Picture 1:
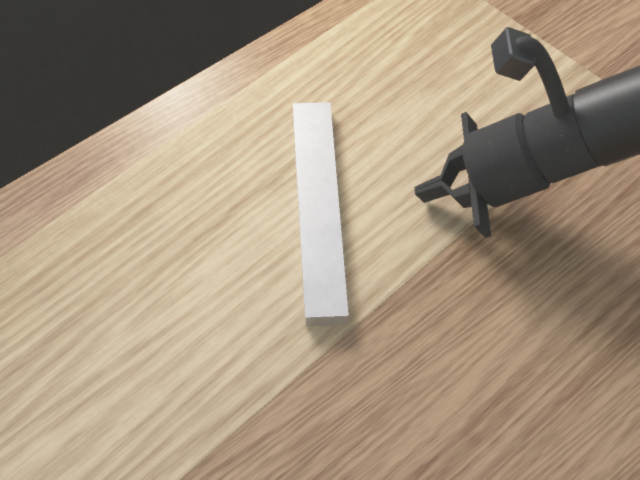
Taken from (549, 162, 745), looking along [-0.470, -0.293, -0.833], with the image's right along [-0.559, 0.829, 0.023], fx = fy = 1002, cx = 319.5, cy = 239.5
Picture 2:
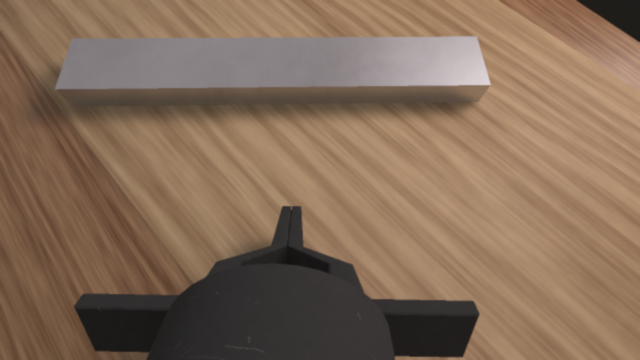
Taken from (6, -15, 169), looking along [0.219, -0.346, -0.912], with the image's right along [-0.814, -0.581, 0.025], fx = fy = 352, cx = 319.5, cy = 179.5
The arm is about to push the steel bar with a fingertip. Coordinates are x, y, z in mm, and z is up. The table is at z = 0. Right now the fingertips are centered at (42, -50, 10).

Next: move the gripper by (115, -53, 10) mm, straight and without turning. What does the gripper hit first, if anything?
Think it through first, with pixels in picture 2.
Path of the gripper's tip: (292, 220) to (185, 28)
Height above the table: 10 mm to 20 mm
After 87 mm, a finger hits the steel bar at (207, 87).
Answer: The steel bar
